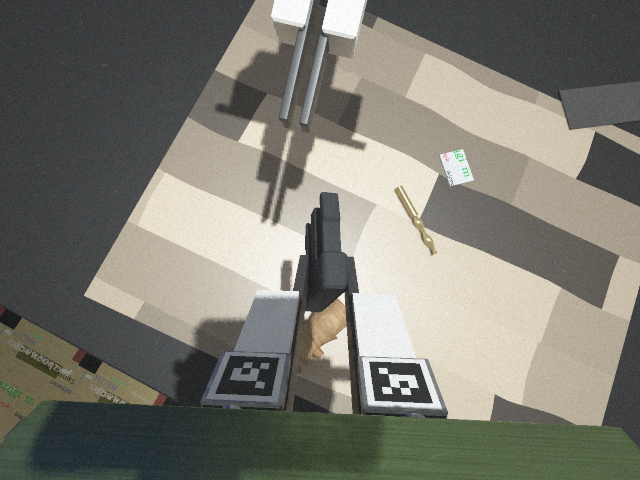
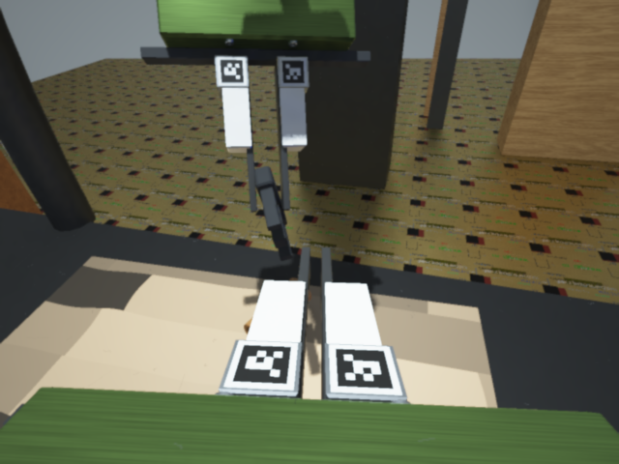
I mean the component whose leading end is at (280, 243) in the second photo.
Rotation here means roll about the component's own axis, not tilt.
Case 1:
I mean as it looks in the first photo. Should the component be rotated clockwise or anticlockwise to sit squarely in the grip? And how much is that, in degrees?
14.5° anticlockwise

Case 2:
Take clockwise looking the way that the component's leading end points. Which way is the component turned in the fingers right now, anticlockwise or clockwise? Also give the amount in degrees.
14.5° clockwise

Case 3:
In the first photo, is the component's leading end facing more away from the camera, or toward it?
Away

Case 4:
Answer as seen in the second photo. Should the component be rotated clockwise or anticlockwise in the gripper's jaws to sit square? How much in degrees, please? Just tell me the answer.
14.5° clockwise
